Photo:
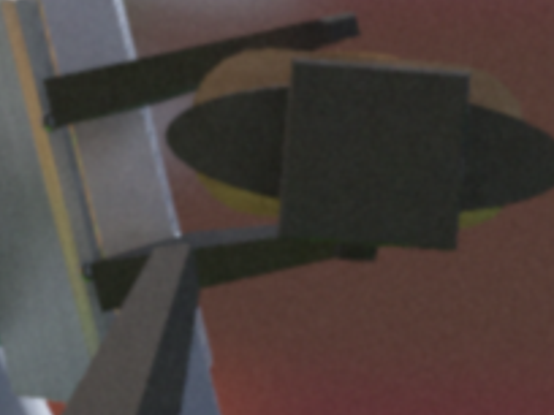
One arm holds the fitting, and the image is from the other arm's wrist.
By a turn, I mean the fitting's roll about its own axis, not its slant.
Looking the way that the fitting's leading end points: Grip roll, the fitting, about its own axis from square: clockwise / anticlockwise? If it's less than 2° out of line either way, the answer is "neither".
Anticlockwise
